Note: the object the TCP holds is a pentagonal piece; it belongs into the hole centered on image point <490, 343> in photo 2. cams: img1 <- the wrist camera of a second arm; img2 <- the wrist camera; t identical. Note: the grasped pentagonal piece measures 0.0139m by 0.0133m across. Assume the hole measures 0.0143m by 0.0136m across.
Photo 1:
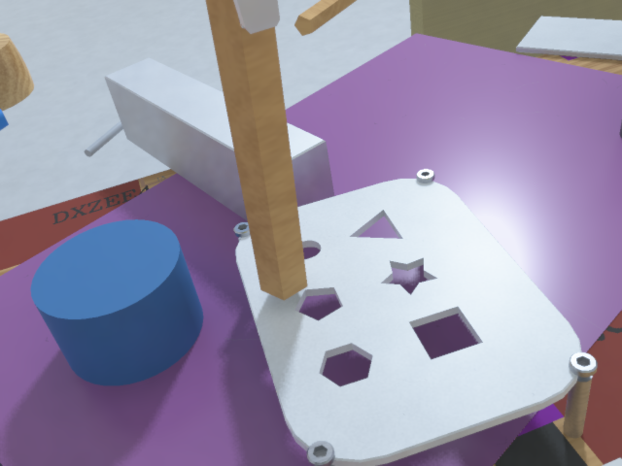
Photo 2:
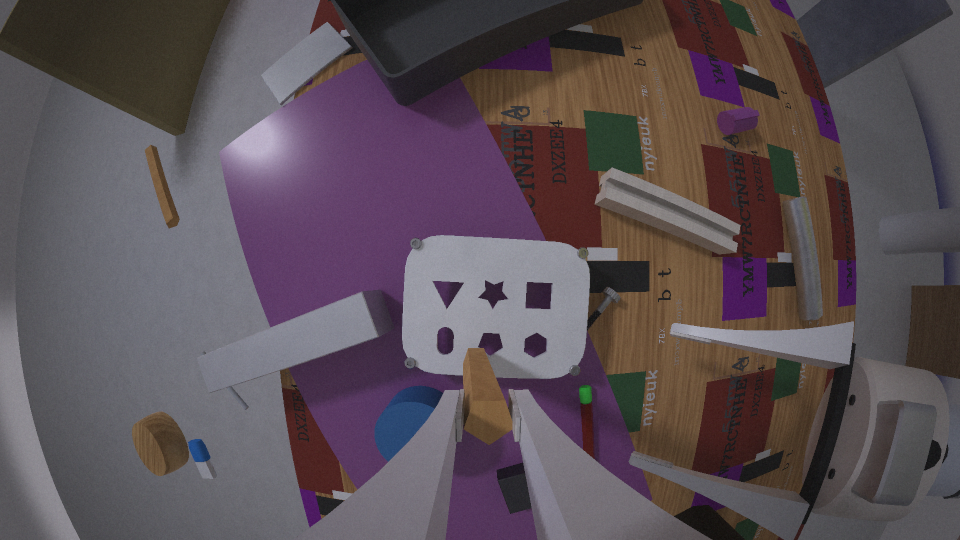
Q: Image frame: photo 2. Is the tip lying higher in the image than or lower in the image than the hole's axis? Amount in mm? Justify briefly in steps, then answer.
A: Tip at (475, 358), hole at (490, 343)
Gap along the axis ≈ 4.4 mm
Pushed straight in, it lands at (475, 356)
Its miss has a component of 13.0 px down in the image
Scale that way ≈ 1.74 px/mm
Offset = 13.0 / 1.74 = 7.5 mm
Answer: 7.5 mm lower

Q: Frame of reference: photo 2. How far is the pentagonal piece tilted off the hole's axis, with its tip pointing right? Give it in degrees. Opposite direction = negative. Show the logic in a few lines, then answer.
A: Tip at (475, 358)
50 mm back along its center line: (480, 380)
If it were straight, that would be at (474, 386)
The difference has a component of 5.8 px right
At about 2.48 px/mm, that's 5.8 / 2.48 = 2.3 mm
Its back end leans asin(2.3 / 50) = 3° that way, so its tip points left
Answer: -3

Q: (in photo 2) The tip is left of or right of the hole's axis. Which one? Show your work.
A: Tip at (475, 358), hole at (490, 343)
Gap along the axis ≈ 4.4 mm
Pushed straight in, it lands at (475, 356)
Its miss has a component of 14.8 px left
Scale that way ≈ 1.79 px/mm
Offset = 14.8 / 1.79 = 8.3 mm
Answer: left

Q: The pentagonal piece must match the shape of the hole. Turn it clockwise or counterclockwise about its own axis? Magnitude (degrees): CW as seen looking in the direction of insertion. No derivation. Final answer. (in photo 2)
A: 3 degrees clockwise

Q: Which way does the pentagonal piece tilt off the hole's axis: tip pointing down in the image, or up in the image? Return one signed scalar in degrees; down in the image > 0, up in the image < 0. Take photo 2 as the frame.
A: 3
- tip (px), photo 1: (284, 283)
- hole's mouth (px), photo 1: (319, 302)
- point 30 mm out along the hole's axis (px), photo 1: (302, 221)
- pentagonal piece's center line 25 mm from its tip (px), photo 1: (273, 217)
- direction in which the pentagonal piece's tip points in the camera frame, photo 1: [0.09, 0.77, 0.63]
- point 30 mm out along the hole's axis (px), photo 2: (492, 355)
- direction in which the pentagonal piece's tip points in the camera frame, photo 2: [-0.05, 0.08, 1.00]
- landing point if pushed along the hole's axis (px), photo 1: (286, 293)

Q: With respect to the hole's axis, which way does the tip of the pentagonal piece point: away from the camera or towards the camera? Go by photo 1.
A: away
